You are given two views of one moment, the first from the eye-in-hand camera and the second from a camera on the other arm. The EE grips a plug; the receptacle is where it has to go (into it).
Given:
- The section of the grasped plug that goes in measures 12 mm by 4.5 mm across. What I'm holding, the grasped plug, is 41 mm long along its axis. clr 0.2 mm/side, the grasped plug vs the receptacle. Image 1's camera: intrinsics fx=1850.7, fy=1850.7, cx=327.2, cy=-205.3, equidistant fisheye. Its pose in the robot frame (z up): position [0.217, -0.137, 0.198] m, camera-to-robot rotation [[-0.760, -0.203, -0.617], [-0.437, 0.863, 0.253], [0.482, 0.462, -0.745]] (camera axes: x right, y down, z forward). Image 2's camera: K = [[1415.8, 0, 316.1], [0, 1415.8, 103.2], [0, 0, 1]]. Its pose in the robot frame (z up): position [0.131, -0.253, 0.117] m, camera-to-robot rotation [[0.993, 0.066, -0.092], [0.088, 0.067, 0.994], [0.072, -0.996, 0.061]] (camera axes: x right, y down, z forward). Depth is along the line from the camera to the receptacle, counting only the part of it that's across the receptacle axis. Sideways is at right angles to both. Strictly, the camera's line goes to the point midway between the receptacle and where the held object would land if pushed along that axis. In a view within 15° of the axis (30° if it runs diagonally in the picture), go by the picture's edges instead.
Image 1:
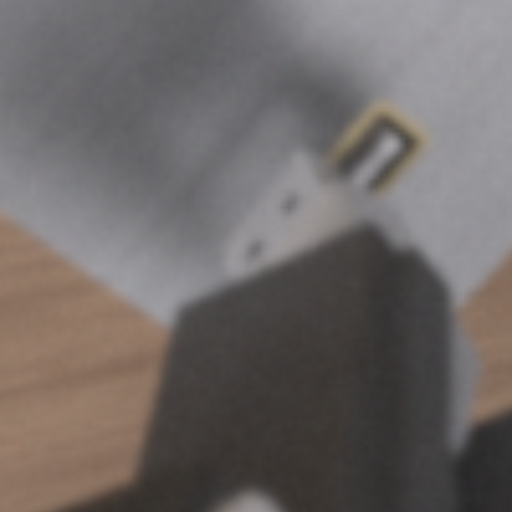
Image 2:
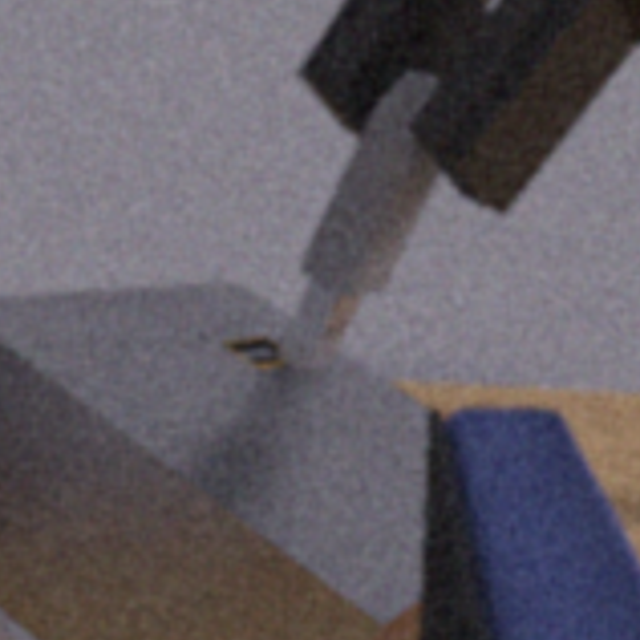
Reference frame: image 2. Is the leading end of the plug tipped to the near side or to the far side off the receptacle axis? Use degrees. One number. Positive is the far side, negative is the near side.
-1

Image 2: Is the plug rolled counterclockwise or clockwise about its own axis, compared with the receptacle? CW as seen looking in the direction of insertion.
Counterclockwise

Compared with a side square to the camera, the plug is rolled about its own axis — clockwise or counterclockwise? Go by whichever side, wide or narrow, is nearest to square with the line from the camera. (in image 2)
Clockwise

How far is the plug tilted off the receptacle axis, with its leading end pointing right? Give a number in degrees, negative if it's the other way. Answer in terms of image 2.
2

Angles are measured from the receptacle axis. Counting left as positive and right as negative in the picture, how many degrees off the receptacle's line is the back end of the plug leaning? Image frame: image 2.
2°

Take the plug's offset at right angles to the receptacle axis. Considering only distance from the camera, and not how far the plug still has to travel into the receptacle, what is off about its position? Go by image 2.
It is too far from the camera

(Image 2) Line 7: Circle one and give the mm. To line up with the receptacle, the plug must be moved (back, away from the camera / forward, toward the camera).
Forward, toward the camera, 4.8 mm

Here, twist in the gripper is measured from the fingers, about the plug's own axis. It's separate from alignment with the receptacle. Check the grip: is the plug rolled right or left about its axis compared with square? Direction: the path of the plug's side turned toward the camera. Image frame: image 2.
Right

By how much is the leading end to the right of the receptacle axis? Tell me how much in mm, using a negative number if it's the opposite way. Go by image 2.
5.2

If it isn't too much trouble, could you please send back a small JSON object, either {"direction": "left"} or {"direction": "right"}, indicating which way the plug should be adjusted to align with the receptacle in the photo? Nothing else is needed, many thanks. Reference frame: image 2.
{"direction": "left"}
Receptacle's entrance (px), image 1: (355,176)
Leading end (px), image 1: (281,209)
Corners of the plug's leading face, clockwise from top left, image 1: (301,145), (341,169), (262,272), (221,249)
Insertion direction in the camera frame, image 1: [-0.19, -0.22, 0.96]
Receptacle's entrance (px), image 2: (262,351)
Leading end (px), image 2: (302,359)
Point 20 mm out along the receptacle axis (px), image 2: (332,217)
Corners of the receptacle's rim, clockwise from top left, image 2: (225,345), (267,338), (296,358), (255,366)
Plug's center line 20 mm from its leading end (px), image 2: (367,225)
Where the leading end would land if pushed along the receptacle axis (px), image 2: (301,361)
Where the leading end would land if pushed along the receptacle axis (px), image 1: (280,208)
